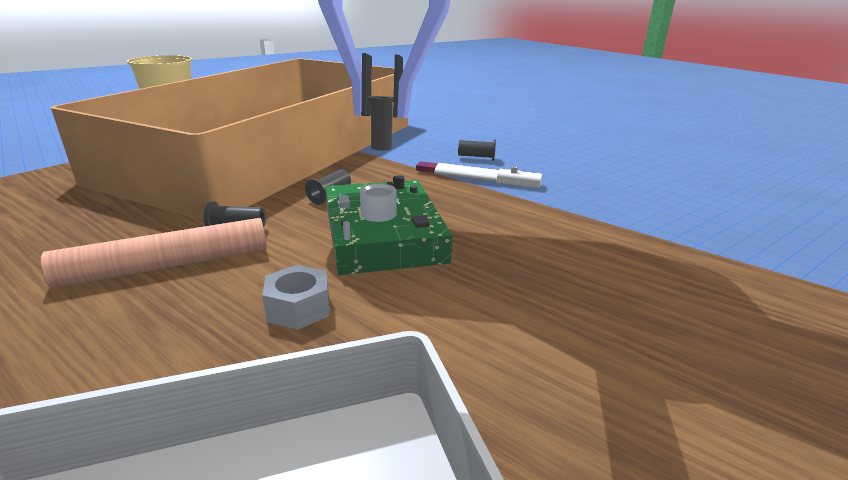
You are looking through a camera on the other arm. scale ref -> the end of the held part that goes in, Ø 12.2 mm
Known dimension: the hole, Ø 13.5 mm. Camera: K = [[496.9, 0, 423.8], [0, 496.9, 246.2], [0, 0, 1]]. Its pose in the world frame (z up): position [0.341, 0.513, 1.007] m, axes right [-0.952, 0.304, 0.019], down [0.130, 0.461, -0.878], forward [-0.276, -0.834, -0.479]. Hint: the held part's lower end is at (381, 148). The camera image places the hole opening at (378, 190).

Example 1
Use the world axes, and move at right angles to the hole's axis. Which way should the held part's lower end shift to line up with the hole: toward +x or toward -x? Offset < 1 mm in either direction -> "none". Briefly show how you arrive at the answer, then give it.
Move to the right ≈ -2.4 mm, along [-0.98, 0.22, 0.00]
Move further from the camera ≈ -42.1 mm, along [-0.22, -0.98, 0.00]
x: -2.4 × -0.98 + -42.1 × -0.22 = 11.6 mm
Answer: +x

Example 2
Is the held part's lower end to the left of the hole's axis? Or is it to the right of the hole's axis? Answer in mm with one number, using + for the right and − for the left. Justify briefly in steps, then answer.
Tip at (381, 148), hole at (378, 190)
Gap along the axis ≈ 8.9 mm
Pushed straight in, it lands at (381, 163)
Its miss has a component of 4.4 px to the right
Scale that way ≈ 1.82 px/mm
Offset = 4.4 / 1.82 = 2.4 mm
Answer: 2.4

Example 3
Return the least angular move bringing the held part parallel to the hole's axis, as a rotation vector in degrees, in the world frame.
[-7, 3, 0]

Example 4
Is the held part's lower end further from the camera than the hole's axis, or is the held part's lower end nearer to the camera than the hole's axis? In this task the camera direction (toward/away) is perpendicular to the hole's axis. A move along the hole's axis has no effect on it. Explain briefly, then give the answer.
Tip at (381, 148), hole at (378, 190)
Gap along the axis ≈ 8.9 mm
Pushed straight in, it lands at (381, 163)
Its miss has a component of 26.9 px further from the camera
Scale that way ≈ 0.64 px/mm
Offset = 26.9 / 0.64 = 42.0 mm
Answer: Further

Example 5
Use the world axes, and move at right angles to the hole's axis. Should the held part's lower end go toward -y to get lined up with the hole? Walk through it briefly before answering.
Move to the right ≈ -2.4 mm, along [-0.98, 0.22, 0.00]
Move further from the camera ≈ -42.1 mm, along [-0.22, -0.98, 0.00]
y: -2.4 × 0.22 + -42.1 × -0.98 = 40.7 mm
Answer: No

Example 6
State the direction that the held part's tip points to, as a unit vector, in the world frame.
[0.06, 0.12, -0.99]

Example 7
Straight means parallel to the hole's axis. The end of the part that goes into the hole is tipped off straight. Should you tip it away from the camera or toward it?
away

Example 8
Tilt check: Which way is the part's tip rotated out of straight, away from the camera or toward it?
The tip is rotated 7° toward the camera.
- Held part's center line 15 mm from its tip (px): (381, 122)
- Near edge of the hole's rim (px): (378, 195)
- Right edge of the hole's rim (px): (391, 189)
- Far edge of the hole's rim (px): (378, 185)
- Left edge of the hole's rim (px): (364, 190)
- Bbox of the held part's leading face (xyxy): [370, 146, 391, 150]
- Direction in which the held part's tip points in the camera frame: [-0.04, 0.93, 0.36]
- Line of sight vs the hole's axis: 68 degrees
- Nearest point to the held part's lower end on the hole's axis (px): (377, 173)
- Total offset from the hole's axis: 42.1 mm
